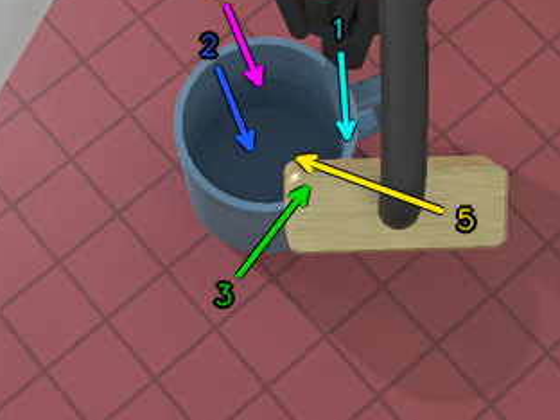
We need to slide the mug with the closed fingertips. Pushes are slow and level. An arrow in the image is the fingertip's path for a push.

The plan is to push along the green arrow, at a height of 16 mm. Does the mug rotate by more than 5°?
Yes
